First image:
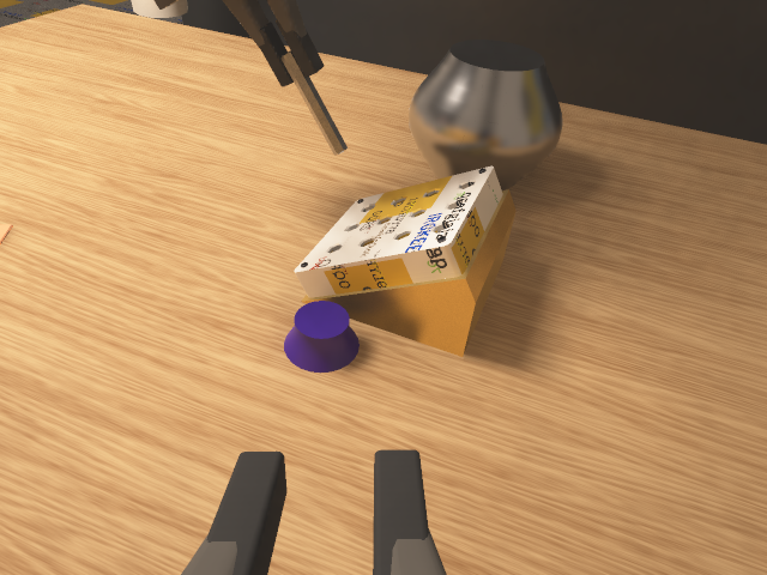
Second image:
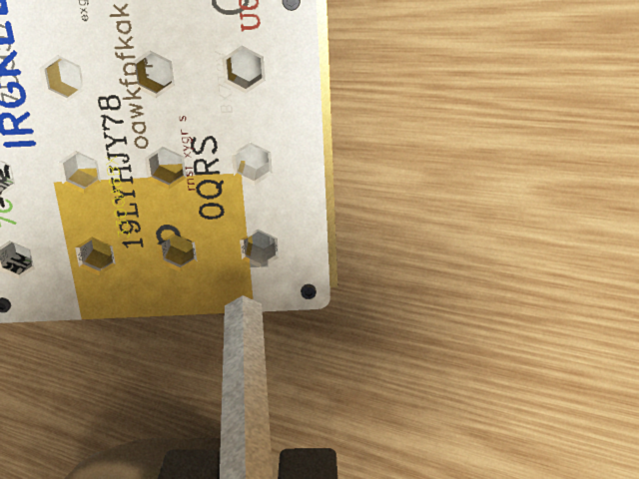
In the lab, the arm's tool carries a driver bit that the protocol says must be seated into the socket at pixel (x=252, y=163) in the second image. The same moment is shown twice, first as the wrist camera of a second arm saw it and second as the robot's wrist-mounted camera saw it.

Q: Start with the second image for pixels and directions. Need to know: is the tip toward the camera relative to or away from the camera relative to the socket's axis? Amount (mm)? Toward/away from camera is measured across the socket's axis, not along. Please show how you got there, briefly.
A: The second image: tip at [243, 312], socket at [252, 163]
The first image: tip at [341, 151], socket at [352, 226]
Let g be the gap along the axis, d the offset away from the second image's camera, and s the offset to the right in the second image
s ≈ 5.3 mm
In the second image it looks 29.4 mm out along the axis: 0.3 g + 0.95 d - 0.05 s = 29.4
In the first image it looks 39.5 mm out along the axis: 0.95 g + 0.2 d + 0.26 s = 39.5
Solving: g = 35.9 mm, d = 19.9 mm
Final answer: 19.9 mm away
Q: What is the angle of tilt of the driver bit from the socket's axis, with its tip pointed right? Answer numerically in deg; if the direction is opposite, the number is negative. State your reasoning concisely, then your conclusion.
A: Tip at [243, 312]
30 mm back along its center line: [245, 405]
If it were straight, that would be at [227, 401]
The difference has a component of 18.7 px right
At about 6.1 px/mm, that's 18.7 / 6.1 = 3.1 mm
Its rear end leans asin(3.1 / 30) = 6° that way, so its tip points left
Final answer: -6
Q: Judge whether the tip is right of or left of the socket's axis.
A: right
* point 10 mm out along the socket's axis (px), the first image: [344, 211]
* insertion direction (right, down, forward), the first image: [0.40, 0.81, 0.43]
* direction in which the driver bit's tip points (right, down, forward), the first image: [0.47, 0.81, 0.35]
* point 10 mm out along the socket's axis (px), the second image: [248, 176]
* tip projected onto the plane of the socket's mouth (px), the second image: [256, 242]
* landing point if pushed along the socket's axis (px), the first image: [367, 209]
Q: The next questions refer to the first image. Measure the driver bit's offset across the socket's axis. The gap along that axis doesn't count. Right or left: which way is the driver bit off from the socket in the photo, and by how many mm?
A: Right, 12.2 mm
